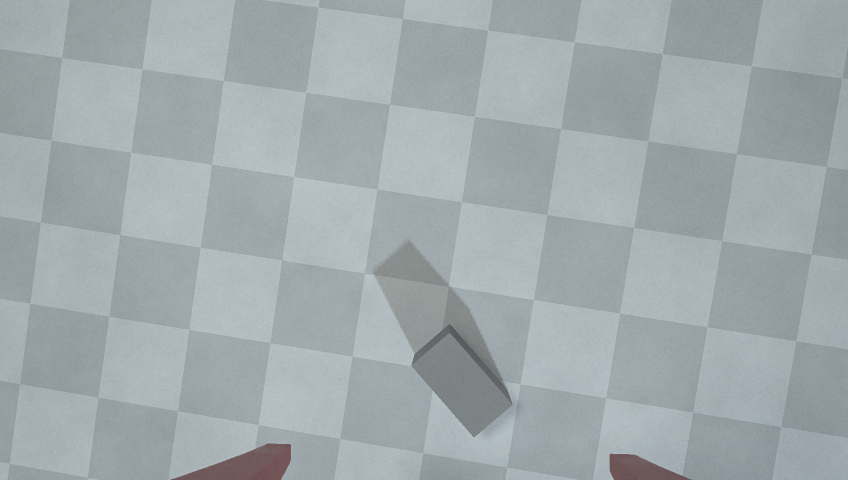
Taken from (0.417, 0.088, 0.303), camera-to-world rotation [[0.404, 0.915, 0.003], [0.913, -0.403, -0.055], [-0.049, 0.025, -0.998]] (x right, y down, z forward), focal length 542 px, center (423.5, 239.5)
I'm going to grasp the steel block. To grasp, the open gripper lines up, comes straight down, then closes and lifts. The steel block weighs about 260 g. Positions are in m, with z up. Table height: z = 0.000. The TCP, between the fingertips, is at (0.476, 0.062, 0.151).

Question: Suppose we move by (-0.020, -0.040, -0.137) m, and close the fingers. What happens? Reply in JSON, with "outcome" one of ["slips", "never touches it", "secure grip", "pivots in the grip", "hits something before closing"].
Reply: {"outcome": "hits something before closing"}

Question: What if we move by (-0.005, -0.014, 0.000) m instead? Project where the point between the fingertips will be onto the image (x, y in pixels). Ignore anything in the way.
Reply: (396, 457)
